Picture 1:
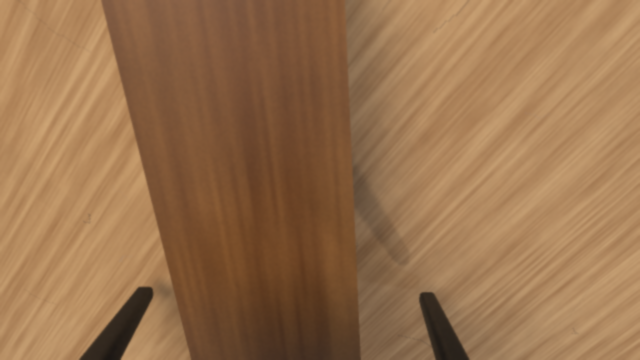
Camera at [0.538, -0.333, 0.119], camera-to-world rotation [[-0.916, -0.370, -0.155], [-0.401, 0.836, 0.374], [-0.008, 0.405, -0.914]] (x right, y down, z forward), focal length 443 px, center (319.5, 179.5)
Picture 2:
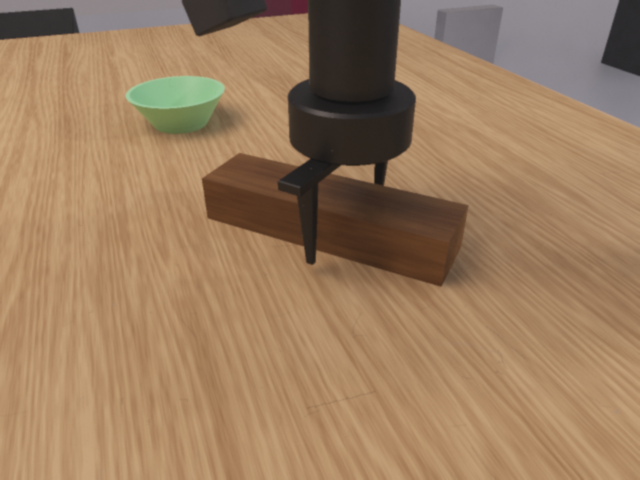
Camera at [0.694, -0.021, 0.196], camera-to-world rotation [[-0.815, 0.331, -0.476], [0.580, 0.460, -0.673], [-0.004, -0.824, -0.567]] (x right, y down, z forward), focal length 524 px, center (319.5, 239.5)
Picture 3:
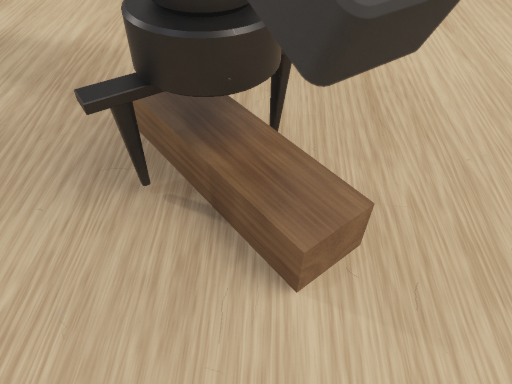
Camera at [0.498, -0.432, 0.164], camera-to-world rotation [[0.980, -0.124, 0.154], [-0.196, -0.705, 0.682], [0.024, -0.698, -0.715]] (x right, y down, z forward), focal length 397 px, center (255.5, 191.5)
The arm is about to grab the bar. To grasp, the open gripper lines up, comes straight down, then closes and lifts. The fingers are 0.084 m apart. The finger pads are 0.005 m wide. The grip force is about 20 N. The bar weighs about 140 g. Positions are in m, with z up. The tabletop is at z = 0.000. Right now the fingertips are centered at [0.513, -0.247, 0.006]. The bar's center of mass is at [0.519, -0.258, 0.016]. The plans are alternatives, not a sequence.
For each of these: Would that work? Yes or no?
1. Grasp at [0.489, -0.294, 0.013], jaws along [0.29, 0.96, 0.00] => No
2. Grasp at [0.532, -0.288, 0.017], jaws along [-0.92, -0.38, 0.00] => Yes
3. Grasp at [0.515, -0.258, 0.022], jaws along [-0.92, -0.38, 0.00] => Yes
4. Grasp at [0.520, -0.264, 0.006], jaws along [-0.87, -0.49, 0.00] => Yes
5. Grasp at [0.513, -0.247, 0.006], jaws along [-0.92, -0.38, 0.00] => Yes
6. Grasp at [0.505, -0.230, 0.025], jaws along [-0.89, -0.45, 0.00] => Yes
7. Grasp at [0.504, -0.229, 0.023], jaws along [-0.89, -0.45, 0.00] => Yes
